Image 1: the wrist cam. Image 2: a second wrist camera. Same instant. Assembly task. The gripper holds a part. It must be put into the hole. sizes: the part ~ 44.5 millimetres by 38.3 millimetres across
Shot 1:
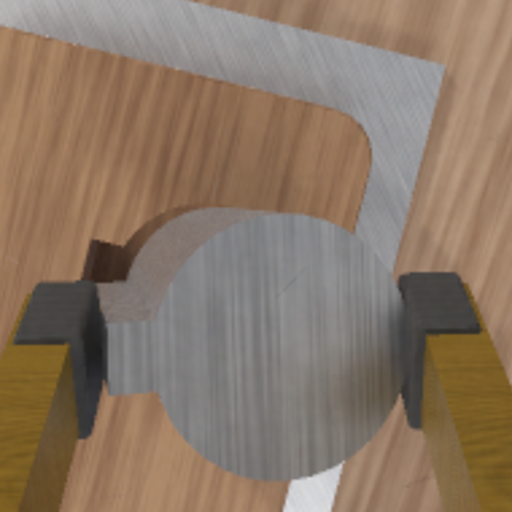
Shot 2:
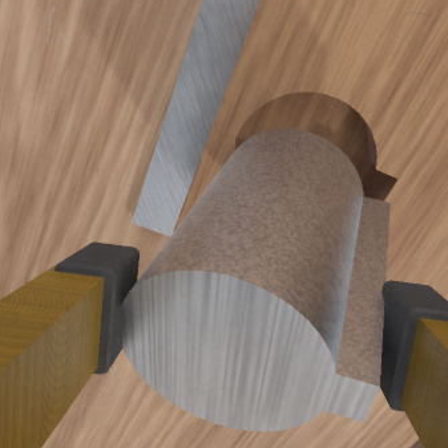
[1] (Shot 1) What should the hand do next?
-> Swing the part's tail end 12° left and 6° toward the bottom of the picture, pivoting on its leading end. Twist it 15° clockwise, as seen from its tail end. Move the part 3.6 mm left and 3.3 mm toward the bottom of the picture. Then push it straight in.
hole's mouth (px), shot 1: (204, 299)
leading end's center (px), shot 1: (218, 300)
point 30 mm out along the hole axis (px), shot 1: (196, 335)
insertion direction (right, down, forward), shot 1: [-0.02, -0.05, 1.00]
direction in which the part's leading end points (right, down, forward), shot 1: [-0.22, 0.06, 0.97]
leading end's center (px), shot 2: (290, 196)
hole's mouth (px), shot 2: (303, 165)
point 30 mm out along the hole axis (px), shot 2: (309, 212)
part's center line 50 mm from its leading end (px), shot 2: (233, 331)
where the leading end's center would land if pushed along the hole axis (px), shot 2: (289, 173)
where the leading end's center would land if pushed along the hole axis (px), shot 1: (221, 284)
